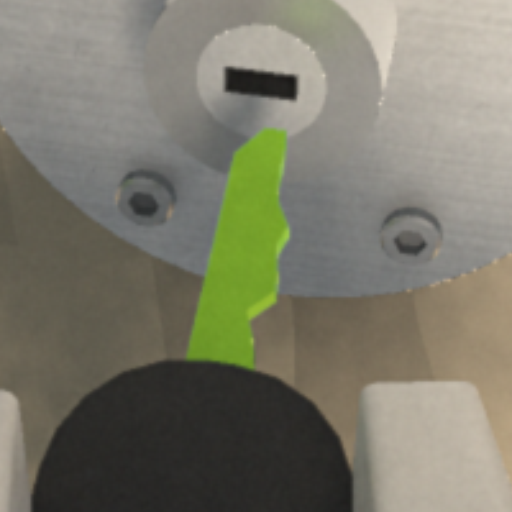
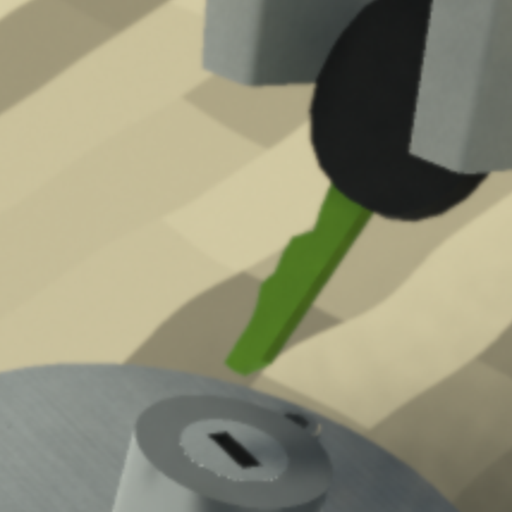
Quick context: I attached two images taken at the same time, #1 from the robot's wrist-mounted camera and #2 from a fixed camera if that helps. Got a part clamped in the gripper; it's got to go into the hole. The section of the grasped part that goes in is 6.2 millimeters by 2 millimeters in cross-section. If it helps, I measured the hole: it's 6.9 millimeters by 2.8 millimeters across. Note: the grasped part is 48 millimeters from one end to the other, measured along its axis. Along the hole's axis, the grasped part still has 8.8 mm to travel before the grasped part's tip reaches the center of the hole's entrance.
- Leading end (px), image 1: (276, 134)
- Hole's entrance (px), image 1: (260, 83)
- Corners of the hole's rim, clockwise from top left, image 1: (224, 65), (299, 75), (297, 101), (223, 91)
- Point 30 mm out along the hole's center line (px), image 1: (190, 283)
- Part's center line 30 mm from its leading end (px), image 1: (205, 453)
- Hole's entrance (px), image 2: (234, 450)
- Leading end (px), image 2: (234, 369)
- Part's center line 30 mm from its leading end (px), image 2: (388, 141)
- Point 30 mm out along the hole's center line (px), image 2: (302, 213)
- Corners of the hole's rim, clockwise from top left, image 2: (206, 434), (226, 431), (262, 465), (242, 469)
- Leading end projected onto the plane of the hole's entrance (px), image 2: (215, 436)
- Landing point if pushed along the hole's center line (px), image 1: (292, 83)
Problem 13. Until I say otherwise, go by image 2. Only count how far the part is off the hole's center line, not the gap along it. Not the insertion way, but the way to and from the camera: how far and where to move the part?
1.8 mm closer to the camera
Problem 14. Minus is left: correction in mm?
2.4 mm
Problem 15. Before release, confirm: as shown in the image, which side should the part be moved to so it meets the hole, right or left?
Right
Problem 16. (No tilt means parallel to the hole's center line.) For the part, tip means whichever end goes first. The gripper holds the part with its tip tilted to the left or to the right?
The tip is tilted to the left.
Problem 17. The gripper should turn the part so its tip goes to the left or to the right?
So the tip goes to the right.
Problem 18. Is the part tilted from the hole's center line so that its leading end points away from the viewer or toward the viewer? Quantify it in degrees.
Toward, 17 deg
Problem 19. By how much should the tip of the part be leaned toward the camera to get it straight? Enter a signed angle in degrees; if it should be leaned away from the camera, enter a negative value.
-17°
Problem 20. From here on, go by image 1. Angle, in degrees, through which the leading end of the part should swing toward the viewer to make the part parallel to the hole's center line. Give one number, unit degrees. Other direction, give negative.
-24
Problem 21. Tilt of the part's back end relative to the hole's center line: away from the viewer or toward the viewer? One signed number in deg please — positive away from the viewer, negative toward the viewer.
+24
